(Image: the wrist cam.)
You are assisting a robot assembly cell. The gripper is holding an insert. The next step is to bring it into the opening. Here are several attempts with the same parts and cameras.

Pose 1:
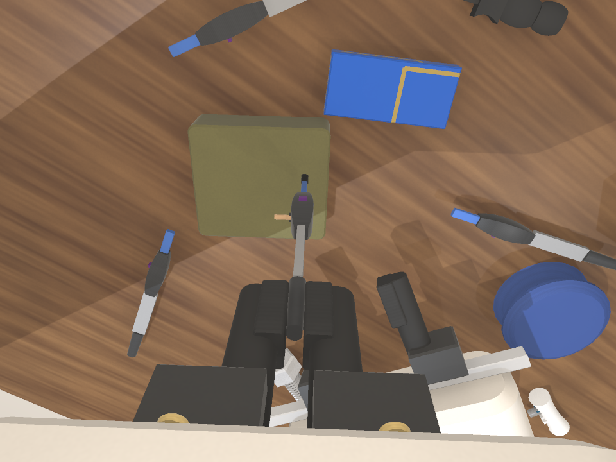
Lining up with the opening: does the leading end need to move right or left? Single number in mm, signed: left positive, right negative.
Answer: 0.0

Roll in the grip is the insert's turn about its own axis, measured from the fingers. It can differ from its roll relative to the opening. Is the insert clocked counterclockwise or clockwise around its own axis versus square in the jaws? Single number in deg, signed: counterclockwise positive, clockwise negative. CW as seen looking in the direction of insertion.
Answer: 0

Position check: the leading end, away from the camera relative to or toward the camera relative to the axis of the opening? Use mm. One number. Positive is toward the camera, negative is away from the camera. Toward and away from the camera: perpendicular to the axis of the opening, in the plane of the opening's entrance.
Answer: 0.0

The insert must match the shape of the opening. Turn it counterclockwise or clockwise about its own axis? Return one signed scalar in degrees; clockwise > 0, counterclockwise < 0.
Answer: 0

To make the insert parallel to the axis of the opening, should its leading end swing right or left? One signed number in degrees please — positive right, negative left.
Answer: 0

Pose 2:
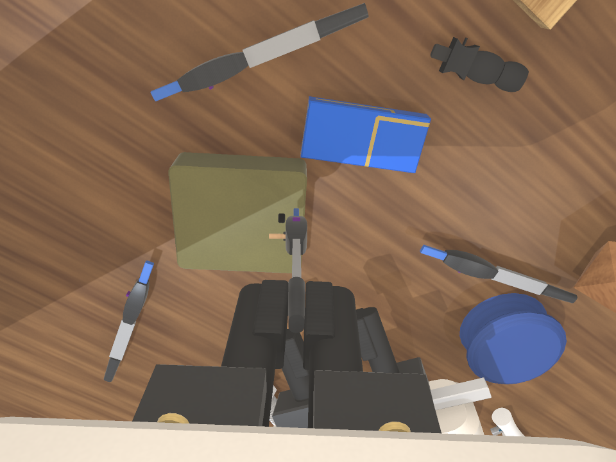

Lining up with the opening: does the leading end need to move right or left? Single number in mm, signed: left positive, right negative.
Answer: +6.5

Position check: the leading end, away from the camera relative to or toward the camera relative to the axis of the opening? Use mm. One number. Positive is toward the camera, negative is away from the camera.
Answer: +6.3

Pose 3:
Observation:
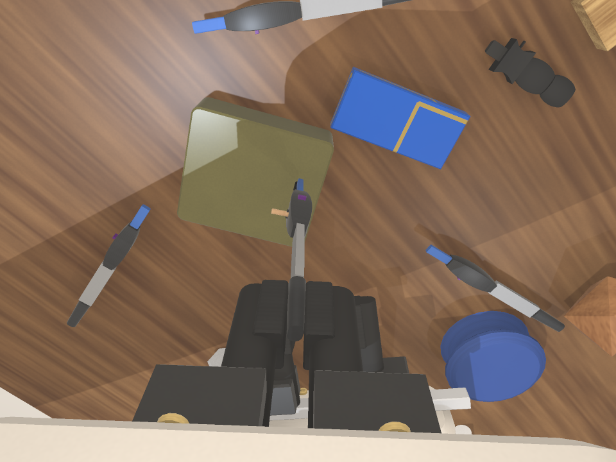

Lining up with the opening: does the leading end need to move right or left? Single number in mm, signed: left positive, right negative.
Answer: +0.8

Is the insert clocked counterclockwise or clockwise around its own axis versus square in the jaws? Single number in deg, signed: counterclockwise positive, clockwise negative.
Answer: -12

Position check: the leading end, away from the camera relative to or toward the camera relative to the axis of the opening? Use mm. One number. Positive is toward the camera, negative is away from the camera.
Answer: +3.4

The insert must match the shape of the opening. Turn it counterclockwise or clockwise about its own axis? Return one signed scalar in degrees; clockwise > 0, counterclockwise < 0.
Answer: +2

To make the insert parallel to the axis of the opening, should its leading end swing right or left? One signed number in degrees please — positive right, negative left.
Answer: +1
